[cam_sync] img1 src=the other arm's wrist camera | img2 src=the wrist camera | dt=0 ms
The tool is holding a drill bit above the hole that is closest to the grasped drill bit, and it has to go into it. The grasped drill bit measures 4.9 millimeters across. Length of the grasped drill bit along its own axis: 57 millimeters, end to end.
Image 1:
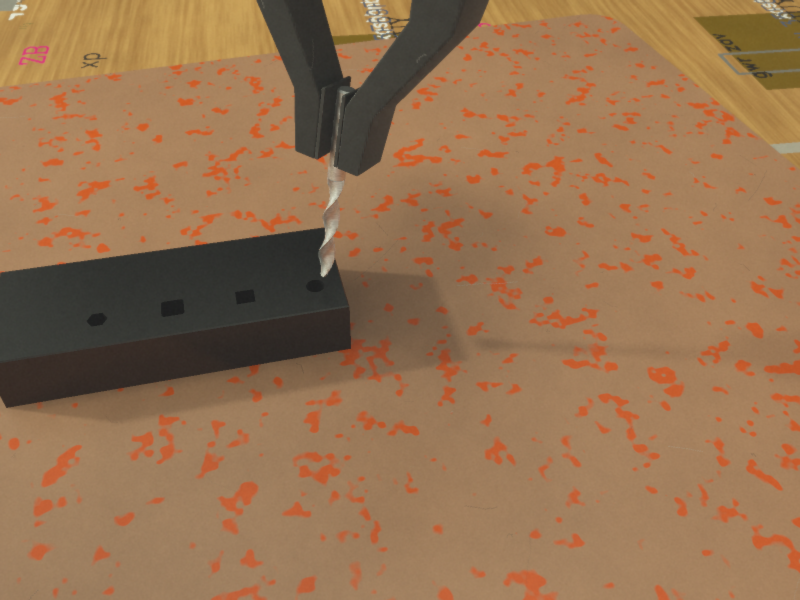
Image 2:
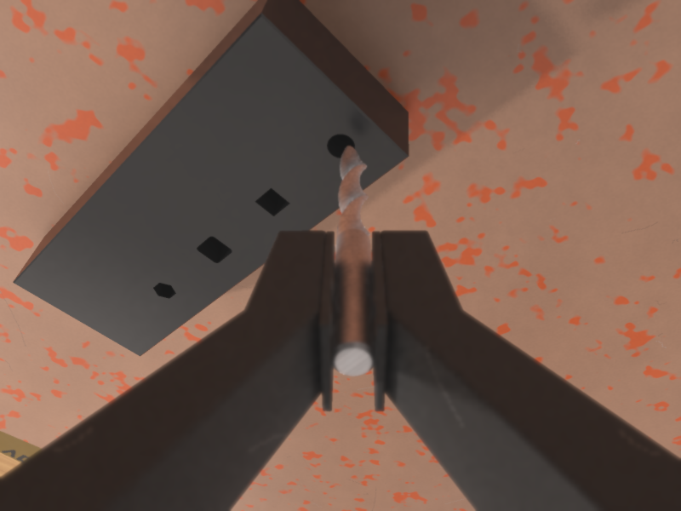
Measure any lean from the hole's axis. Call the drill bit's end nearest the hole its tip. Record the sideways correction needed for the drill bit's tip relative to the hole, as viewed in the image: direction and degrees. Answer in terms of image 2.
Right, 2°

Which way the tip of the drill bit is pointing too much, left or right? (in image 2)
It points too much to the left.

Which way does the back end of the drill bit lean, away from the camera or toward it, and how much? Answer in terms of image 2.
Toward the camera, 10 degrees.

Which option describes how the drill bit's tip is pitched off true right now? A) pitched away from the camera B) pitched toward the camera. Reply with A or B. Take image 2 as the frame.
A
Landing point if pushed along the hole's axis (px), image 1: (325, 286)
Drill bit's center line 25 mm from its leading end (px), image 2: (353, 220)
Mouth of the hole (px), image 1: (315, 285)
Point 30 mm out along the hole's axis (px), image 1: (308, 205)
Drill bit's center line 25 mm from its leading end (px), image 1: (333, 198)
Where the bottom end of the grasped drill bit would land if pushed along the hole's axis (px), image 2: (355, 141)
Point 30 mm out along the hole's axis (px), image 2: (326, 245)

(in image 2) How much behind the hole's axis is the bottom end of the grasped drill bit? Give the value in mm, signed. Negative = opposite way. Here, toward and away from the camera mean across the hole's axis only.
-1.6

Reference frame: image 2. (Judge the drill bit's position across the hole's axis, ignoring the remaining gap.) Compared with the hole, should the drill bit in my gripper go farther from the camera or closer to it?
It should go farther from the camera.
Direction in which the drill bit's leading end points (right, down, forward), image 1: [-0.17, 0.79, 0.59]

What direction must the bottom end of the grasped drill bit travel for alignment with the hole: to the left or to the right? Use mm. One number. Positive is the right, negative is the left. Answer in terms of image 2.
-2.6

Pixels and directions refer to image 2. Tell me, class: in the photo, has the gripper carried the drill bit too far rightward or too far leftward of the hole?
It has carried it too far rightward.
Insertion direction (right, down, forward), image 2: [0.08, -0.67, 0.74]
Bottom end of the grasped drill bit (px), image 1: (324, 272)
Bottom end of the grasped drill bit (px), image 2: (353, 157)
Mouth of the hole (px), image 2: (341, 146)
